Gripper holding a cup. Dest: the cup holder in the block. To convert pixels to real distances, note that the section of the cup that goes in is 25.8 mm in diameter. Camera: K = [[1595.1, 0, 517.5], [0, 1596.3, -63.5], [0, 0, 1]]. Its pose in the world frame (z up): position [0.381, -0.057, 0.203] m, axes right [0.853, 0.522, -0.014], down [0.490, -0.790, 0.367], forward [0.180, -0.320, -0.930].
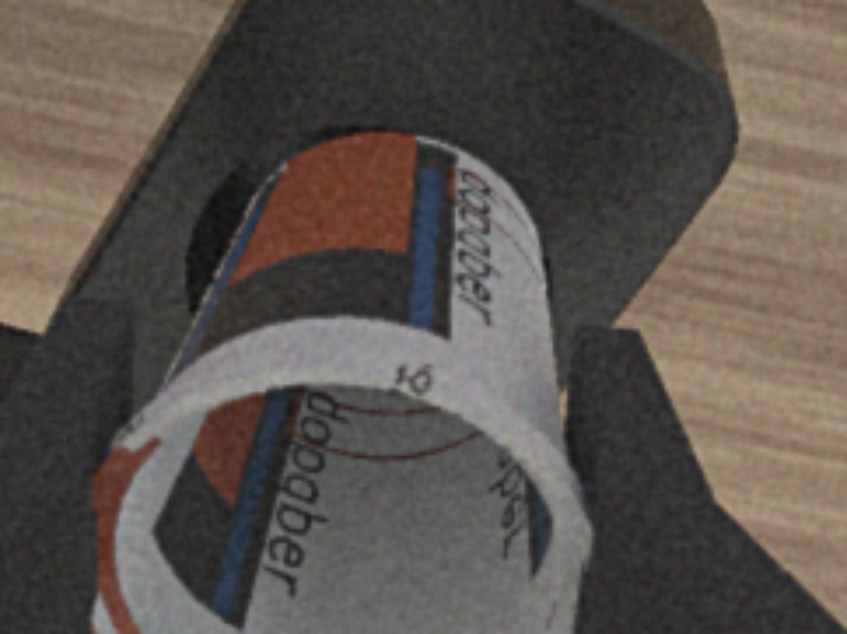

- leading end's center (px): (389, 268)
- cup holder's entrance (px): (368, 288)
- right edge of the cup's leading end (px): (539, 293)
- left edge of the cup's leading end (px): (237, 243)
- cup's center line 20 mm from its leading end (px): (363, 423)
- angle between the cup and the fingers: 7 degrees
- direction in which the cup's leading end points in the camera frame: [0.02, -0.36, 0.93]
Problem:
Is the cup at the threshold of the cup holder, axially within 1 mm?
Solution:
yes
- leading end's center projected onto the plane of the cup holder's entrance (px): (389, 267)
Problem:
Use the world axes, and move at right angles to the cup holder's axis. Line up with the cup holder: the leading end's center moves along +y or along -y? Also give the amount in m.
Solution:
0.0027 m -y
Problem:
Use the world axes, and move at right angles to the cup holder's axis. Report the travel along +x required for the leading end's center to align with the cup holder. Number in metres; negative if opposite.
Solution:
-0.0005
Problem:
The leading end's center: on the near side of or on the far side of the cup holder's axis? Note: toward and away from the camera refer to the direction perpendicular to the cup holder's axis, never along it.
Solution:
near side
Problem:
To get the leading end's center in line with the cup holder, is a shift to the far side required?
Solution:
yes
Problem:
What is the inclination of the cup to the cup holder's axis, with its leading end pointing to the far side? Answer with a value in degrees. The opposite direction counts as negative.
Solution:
0
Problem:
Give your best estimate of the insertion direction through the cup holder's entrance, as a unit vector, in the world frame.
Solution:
[0.01, 0.00, -1.00]
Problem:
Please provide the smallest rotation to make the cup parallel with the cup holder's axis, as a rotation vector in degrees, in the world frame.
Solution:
[0, 0, 0]
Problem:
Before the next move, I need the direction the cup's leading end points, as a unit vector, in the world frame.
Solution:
[0.01, 0.00, -1.00]
